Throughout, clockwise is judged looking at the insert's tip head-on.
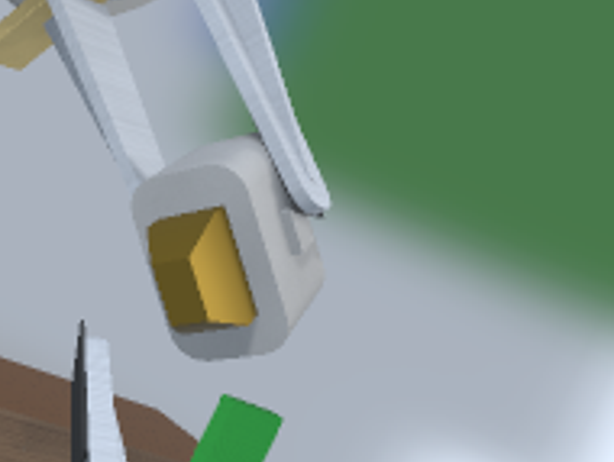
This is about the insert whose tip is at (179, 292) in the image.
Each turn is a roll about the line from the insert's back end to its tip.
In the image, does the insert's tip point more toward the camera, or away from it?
toward
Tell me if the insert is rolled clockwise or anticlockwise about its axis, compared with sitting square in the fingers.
clockwise
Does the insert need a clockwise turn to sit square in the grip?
no
